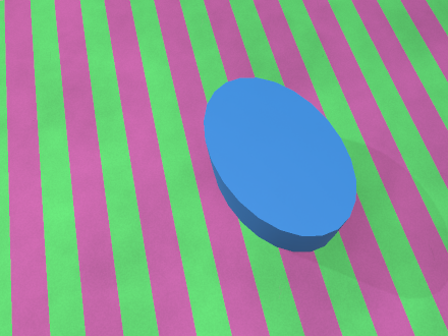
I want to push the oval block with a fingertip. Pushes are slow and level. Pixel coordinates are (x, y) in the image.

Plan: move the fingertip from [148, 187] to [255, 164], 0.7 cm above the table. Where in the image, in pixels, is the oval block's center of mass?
[275, 164]

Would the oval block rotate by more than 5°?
Yes
